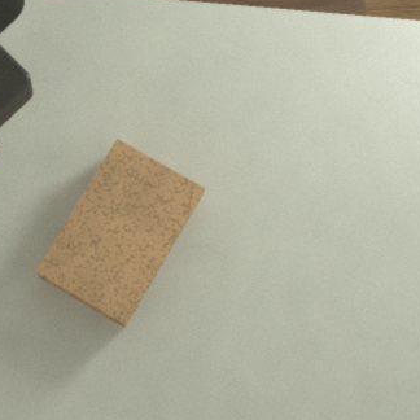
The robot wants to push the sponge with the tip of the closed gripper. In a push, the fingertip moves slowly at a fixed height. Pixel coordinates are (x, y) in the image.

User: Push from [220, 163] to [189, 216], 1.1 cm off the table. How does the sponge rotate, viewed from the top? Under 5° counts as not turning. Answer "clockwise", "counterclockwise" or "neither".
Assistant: clockwise
